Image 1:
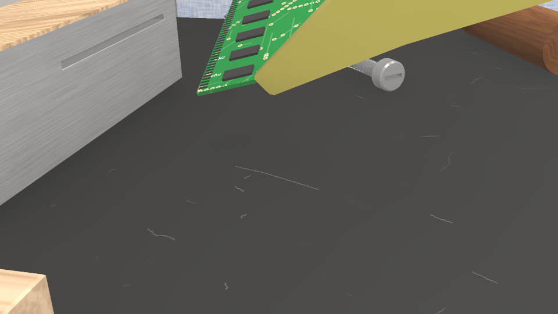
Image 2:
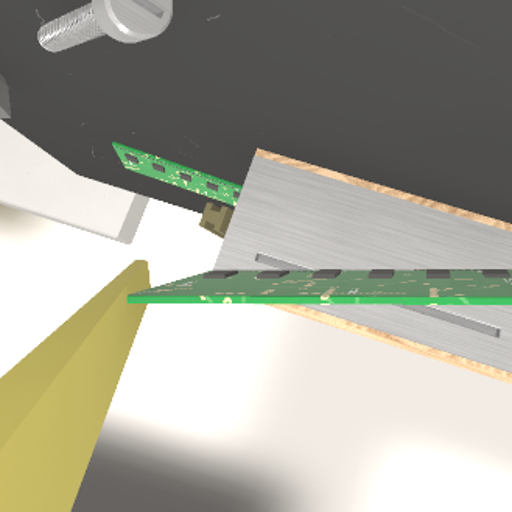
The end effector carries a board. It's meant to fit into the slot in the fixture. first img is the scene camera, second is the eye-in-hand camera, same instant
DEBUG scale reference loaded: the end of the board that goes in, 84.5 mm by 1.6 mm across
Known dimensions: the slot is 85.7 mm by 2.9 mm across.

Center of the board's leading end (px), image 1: (219, 36)
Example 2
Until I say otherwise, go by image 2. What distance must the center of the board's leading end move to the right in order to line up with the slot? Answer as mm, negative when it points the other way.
+7.1
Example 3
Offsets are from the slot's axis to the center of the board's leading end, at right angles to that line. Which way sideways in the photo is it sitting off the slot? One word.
left
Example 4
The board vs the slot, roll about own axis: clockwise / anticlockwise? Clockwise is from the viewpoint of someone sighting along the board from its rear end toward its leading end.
Anticlockwise
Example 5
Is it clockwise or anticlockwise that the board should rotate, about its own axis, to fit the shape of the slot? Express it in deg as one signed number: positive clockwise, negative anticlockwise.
+17
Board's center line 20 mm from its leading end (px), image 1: (264, 25)
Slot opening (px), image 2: (375, 294)
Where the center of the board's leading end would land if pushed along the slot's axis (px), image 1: (128, 33)
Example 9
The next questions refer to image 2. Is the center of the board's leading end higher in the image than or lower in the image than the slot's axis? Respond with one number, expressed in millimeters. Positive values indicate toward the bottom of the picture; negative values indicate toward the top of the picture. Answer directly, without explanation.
-2.0
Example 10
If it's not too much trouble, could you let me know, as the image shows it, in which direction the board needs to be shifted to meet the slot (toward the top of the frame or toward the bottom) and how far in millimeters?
Toward the bottom of the frame, 2.0 mm
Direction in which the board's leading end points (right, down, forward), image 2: [0.15, 0.10, 0.98]
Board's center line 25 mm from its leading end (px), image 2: (346, 283)
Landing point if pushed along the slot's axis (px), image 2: (354, 288)
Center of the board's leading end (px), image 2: (358, 272)
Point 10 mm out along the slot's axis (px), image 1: (141, 38)
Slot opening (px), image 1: (119, 37)
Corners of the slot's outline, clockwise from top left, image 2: (259, 253), (498, 328), (496, 336), (257, 261)
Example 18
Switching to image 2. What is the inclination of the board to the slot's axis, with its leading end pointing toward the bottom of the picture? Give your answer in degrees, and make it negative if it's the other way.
-13
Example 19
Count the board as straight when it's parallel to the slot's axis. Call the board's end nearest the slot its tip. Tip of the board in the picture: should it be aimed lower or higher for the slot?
lower
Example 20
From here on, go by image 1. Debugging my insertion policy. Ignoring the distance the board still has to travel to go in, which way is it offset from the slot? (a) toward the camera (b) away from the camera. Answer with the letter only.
b
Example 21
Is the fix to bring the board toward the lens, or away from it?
Toward the lens, 7.0 mm.
